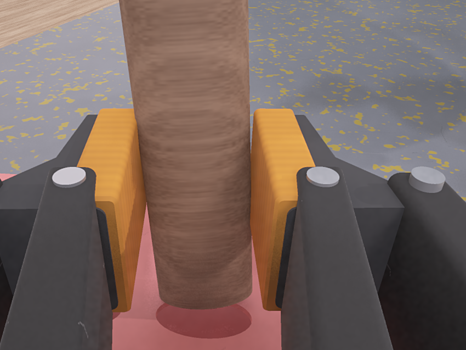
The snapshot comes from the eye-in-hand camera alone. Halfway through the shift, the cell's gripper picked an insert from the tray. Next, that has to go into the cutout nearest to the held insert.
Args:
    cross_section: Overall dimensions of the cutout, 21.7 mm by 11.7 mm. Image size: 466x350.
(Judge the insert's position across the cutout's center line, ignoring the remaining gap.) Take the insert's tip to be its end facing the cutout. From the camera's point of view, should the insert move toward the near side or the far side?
Toward the near side.
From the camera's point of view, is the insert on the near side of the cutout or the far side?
The far side.
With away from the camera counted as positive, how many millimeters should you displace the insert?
-4.3 mm
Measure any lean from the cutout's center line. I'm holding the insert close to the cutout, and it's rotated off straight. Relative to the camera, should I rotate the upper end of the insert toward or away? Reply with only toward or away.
toward
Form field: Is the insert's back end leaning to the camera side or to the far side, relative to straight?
The back end leans 6° to the far side.
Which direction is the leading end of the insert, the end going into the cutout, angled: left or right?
right
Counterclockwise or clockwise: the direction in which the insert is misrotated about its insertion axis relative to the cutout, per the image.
counterclockwise
